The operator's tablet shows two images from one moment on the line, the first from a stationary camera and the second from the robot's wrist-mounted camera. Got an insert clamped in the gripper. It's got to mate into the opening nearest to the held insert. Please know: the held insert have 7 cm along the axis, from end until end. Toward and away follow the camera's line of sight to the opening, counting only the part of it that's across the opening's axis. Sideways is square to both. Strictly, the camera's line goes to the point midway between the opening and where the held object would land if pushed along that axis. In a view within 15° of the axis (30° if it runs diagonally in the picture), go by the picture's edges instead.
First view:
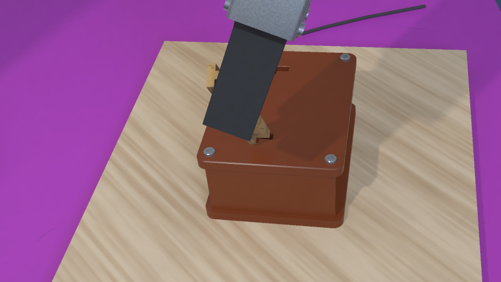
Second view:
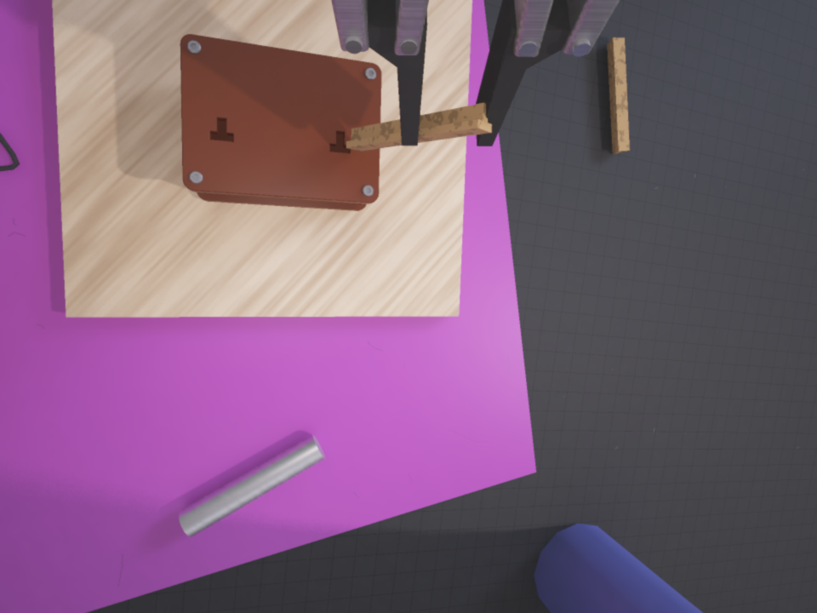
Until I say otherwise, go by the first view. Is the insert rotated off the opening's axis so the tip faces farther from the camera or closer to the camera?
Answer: farther

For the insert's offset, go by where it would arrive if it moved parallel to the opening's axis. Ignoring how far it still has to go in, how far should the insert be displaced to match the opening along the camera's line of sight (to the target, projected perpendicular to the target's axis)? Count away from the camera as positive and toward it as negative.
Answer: +5.3 mm
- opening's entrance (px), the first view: [262, 135]

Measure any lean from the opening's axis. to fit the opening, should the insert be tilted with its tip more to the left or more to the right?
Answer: left

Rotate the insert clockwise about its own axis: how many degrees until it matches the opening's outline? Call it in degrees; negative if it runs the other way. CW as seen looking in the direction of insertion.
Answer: 2
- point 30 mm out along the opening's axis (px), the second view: [349, 122]
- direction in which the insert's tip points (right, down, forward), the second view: [-0.74, -0.14, 0.66]
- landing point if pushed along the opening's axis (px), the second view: [352, 142]
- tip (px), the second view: [353, 139]
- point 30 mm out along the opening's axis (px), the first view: [257, 81]
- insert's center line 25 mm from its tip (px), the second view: [393, 132]
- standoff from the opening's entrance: 5.5 mm
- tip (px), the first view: [259, 134]
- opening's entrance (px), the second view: [340, 141]
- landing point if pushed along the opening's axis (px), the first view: [260, 143]
